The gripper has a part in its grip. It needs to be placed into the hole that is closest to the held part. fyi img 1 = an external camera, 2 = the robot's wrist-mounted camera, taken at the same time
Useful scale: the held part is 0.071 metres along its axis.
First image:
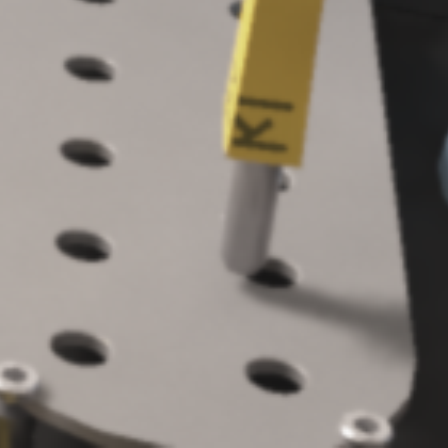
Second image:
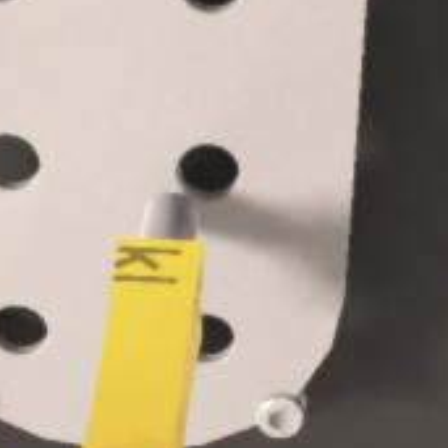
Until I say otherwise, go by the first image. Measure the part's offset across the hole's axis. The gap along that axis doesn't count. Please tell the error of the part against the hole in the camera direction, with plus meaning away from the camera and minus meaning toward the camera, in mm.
-3.1 mm

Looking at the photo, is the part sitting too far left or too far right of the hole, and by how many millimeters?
Too far left, 2.8 mm

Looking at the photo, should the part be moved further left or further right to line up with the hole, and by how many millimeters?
Further right, 2.8 mm
